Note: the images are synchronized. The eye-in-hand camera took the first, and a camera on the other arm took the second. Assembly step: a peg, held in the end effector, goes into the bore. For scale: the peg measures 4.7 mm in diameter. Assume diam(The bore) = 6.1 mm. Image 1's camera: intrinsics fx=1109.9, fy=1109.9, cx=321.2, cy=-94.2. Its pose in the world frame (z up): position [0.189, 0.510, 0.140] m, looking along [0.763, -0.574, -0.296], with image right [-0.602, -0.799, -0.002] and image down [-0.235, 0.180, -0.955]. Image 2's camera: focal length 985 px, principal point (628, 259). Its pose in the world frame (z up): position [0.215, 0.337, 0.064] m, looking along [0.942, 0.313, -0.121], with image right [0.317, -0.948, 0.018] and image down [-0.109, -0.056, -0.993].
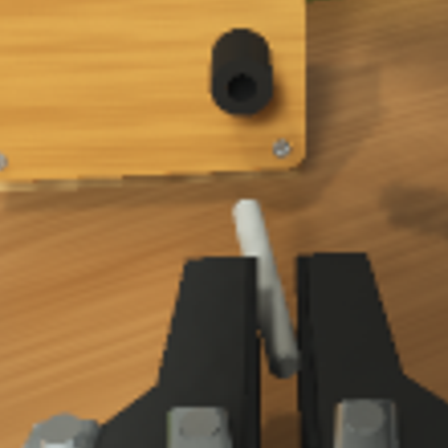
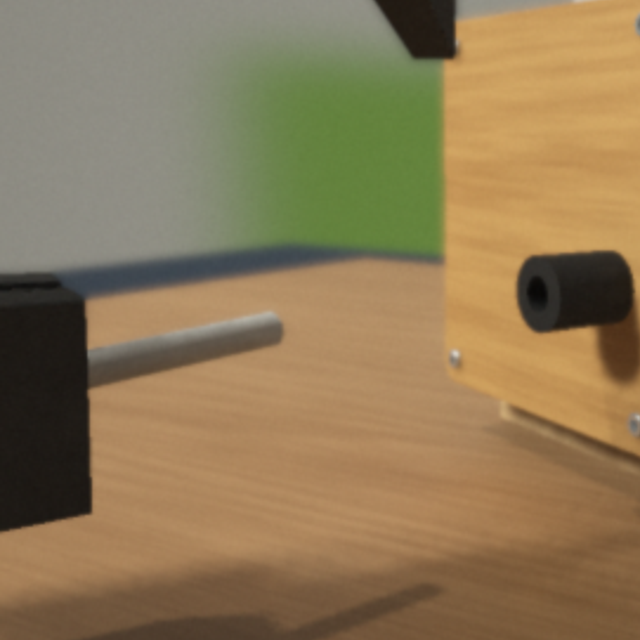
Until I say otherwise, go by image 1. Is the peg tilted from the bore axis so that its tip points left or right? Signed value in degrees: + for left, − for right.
+8
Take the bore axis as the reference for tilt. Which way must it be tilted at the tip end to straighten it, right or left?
right
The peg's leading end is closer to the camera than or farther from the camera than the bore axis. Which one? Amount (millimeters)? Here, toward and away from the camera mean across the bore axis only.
Farther, 1 mm
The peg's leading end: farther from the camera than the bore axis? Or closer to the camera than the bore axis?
Farther
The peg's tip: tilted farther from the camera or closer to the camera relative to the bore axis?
Closer
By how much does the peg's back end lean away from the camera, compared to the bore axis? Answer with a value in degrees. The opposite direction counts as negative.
+5
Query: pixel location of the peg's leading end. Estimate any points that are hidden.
(246, 208)
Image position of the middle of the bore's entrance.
(242, 87)
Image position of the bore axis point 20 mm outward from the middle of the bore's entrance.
(243, 136)
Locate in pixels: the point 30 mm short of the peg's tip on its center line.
(278, 339)
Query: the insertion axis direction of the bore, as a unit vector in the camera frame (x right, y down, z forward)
[-0.08, -0.29, 0.95]
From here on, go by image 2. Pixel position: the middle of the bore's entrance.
(537, 294)
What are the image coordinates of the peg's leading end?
(277, 327)
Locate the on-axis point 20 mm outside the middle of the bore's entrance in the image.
(426, 305)
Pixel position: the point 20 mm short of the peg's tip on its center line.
(122, 361)
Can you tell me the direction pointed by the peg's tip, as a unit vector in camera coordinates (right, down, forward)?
[0.68, -0.16, 0.72]
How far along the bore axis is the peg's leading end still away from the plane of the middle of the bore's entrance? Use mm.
42 mm
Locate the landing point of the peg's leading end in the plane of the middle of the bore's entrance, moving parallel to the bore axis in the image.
(537, 300)
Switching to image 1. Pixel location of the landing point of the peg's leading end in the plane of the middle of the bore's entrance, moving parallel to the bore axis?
(242, 92)
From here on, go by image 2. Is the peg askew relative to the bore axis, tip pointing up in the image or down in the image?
Up
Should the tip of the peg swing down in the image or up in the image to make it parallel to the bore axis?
Down
